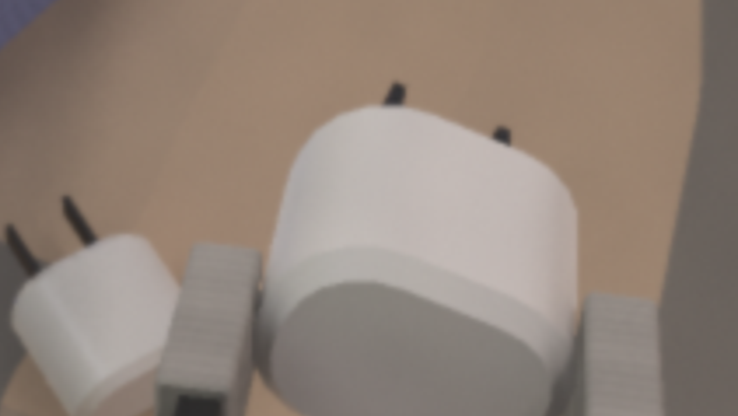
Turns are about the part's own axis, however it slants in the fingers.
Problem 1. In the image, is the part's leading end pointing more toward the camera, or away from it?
away
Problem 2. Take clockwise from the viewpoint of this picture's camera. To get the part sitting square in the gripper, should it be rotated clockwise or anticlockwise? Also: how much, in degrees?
anticlockwise, 18°
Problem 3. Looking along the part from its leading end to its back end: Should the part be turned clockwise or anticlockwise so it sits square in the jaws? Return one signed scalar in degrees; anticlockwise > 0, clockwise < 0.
-18
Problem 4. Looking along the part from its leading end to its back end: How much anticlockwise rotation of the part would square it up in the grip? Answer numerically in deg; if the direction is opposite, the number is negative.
-18
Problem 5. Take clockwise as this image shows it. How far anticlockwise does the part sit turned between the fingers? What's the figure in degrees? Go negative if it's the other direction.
-18
